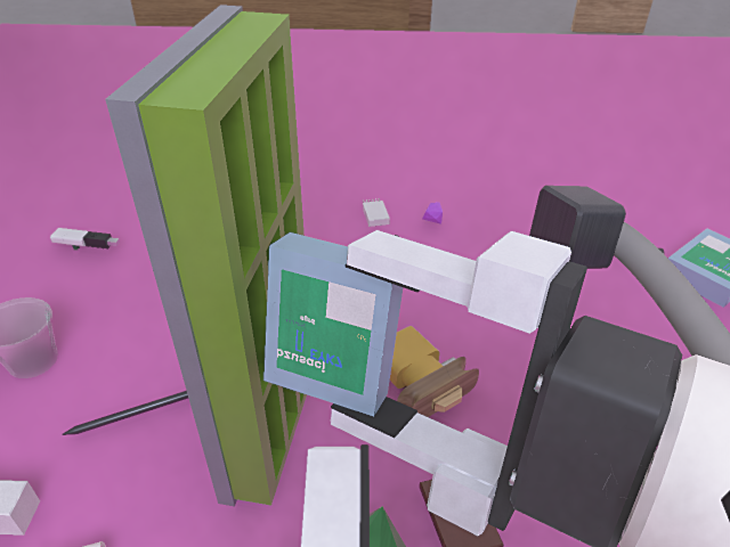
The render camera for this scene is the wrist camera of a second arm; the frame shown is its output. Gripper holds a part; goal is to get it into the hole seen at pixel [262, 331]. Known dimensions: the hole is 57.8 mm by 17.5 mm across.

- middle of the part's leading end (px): x=276, y=308
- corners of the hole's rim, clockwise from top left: x=261, y=259, x=275, y=365, x=262, y=396, x=246, y=290
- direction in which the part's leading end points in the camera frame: [-0.93, -0.24, 0.28]
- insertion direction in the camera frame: [-0.98, -0.12, 0.13]
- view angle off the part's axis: 66°
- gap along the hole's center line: 7.9 mm
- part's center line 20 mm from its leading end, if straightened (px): x=329, y=315
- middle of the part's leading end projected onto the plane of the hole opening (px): x=256, y=305
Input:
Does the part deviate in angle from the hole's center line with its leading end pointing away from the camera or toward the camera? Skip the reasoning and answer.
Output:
away
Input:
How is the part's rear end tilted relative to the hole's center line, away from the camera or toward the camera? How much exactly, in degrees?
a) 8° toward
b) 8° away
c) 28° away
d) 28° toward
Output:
a
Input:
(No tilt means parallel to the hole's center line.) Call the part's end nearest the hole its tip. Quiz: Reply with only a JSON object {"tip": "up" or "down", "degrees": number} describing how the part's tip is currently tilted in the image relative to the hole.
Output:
{"tip": "up", "degrees": 8}
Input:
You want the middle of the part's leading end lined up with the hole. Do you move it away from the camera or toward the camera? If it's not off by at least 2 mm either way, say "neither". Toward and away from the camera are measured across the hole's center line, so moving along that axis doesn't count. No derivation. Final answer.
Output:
away
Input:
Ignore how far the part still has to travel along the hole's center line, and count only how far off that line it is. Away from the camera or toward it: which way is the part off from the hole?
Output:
toward
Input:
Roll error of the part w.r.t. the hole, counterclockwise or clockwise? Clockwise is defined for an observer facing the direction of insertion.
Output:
clockwise
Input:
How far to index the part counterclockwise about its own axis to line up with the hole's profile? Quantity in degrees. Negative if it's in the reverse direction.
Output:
16
